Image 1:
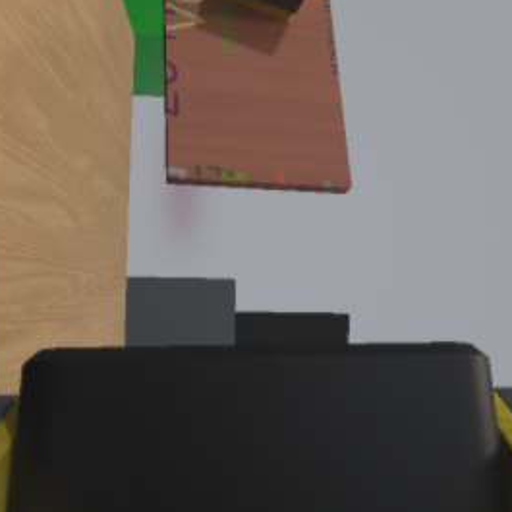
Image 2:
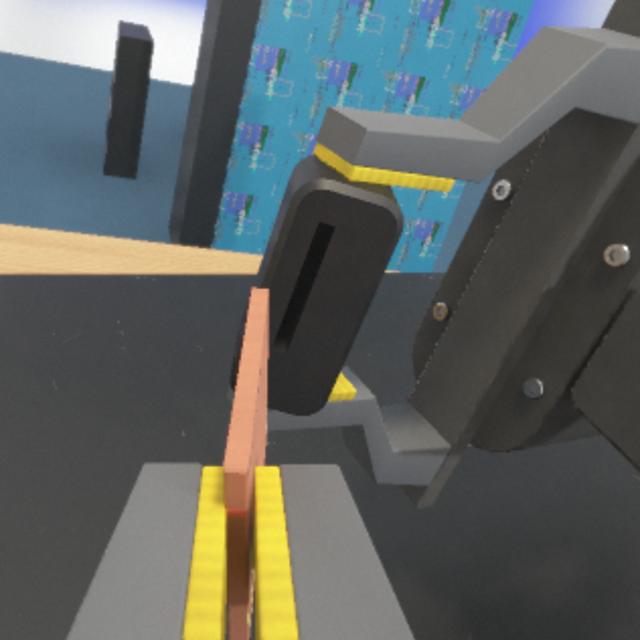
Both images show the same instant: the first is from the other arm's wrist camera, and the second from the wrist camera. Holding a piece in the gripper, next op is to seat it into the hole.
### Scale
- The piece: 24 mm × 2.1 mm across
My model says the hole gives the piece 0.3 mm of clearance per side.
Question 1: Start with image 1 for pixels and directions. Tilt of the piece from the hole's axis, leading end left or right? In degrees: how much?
Right, 3°
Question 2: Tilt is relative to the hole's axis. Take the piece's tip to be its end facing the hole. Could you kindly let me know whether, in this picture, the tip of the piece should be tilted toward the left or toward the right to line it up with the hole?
The tip should be tilted toward the left.
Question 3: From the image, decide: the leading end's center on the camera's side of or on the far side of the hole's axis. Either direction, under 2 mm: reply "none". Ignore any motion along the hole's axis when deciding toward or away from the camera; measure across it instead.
Far side
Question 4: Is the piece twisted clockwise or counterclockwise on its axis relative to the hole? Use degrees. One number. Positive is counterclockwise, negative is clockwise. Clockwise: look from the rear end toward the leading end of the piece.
17
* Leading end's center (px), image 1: [262, 186]
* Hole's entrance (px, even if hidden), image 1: [286, 357]
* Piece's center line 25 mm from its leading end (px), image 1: [250, 19]
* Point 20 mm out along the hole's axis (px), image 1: [281, 183]
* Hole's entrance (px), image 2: [301, 291]
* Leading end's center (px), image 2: [260, 365]
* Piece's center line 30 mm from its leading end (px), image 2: [239, 548]
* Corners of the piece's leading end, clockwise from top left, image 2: [252, 287], [268, 287], [266, 433], [252, 432]
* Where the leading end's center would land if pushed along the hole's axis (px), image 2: [266, 293]
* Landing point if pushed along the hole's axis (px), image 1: [265, 363]
